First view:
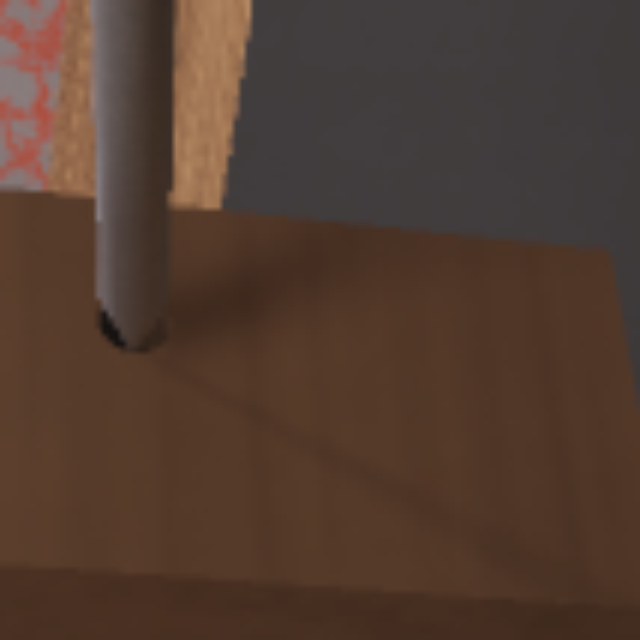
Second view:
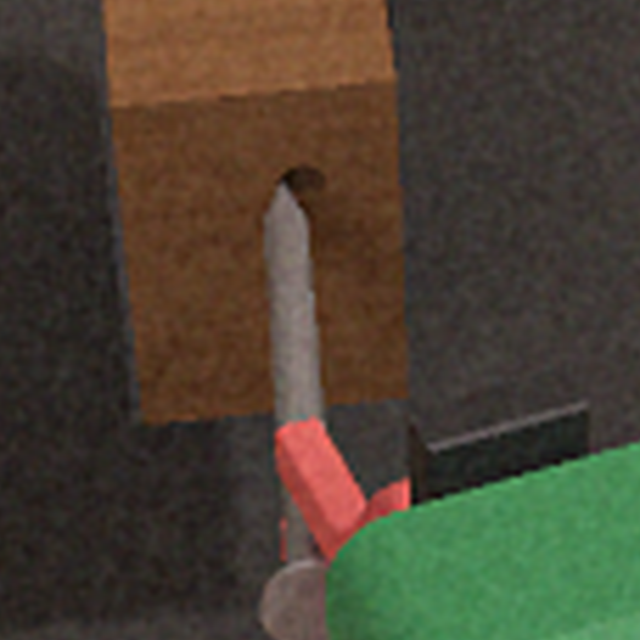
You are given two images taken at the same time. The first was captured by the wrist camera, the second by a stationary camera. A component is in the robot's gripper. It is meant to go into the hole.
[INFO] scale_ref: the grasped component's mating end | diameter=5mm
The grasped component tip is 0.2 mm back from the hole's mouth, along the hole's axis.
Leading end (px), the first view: (134, 347)
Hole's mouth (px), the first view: (134, 321)
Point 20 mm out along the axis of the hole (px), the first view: (195, 161)
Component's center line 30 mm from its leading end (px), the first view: (133, 96)
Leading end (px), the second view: (281, 185)
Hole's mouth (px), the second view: (302, 182)
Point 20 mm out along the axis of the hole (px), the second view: (316, 316)
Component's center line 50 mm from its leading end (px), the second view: (304, 468)
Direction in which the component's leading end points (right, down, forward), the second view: [-0.12, -0.48, 0.87]
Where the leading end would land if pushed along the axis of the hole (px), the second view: (281, 184)
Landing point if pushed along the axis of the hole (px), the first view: (134, 348)
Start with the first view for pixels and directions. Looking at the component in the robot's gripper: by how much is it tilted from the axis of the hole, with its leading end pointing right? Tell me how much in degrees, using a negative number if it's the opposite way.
11
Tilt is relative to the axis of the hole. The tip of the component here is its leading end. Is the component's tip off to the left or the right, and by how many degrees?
The right, 11°
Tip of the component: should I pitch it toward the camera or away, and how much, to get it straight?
Toward, 5°
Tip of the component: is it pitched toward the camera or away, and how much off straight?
Away, 5°
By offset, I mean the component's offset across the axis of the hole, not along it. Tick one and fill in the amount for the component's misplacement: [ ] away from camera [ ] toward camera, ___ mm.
Toward camera, 2 mm
